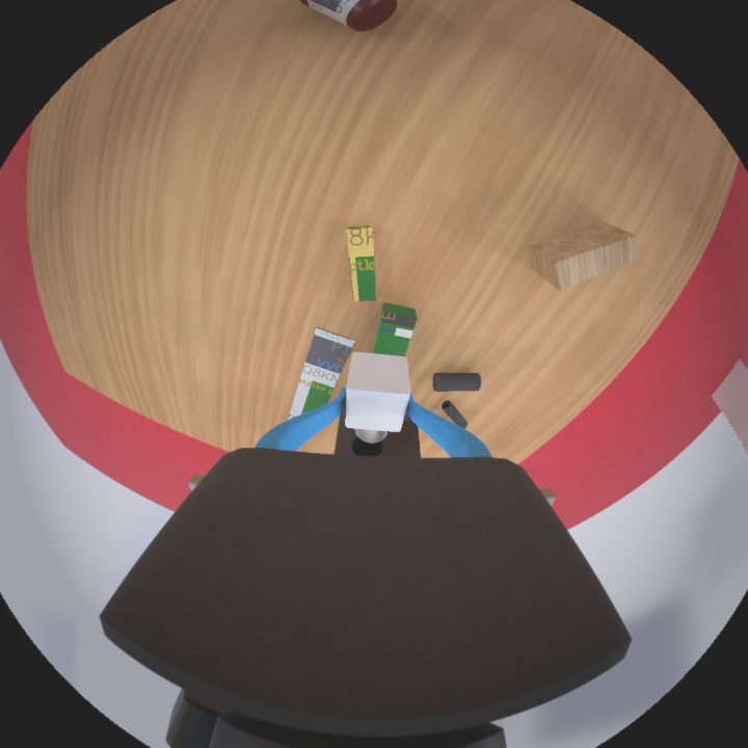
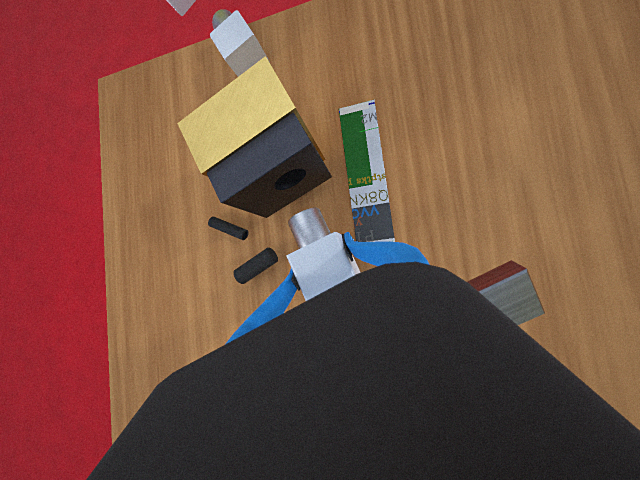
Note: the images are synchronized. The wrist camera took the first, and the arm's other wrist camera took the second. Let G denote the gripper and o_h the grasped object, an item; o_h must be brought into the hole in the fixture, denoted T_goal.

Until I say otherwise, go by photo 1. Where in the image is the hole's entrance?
[367, 446]
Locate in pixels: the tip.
[371, 430]
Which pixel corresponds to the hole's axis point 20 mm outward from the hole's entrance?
[367, 430]
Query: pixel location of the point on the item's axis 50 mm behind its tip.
[378, 374]
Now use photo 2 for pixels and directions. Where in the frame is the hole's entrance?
[290, 179]
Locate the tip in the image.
[303, 215]
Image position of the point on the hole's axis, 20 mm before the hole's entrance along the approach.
[303, 203]
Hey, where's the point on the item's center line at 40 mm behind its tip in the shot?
[328, 271]
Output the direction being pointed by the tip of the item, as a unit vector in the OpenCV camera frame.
[-0.41, -0.90, 0.15]
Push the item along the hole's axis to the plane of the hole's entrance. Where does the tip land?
[283, 179]
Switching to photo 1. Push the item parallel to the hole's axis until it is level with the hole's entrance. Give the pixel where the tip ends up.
[370, 452]
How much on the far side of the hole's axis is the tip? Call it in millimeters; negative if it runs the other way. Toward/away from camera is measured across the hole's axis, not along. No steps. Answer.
-6.5
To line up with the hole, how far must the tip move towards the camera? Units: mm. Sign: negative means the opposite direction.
-6.5
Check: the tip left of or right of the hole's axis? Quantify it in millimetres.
Right, 2.5 mm
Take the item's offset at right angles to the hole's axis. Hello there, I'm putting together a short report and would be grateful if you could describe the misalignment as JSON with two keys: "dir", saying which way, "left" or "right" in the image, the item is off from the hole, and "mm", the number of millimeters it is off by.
{"dir": "right", "mm": 2.5}
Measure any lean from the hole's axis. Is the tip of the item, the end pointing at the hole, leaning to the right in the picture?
No
